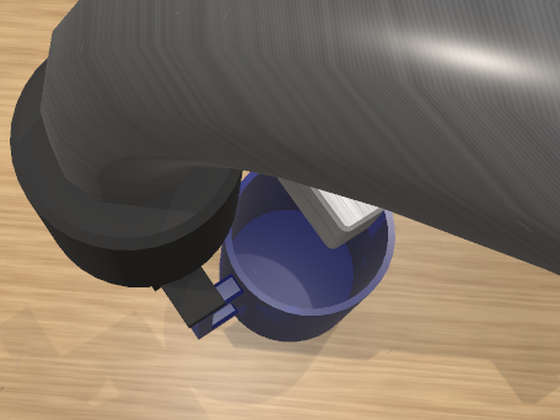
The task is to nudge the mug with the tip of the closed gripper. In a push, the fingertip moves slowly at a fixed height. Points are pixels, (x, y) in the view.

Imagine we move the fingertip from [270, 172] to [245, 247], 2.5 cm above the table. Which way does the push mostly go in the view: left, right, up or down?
down

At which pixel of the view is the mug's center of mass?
[287, 262]

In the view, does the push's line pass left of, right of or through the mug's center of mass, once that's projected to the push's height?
Left of it

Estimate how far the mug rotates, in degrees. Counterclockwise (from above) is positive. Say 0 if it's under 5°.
32
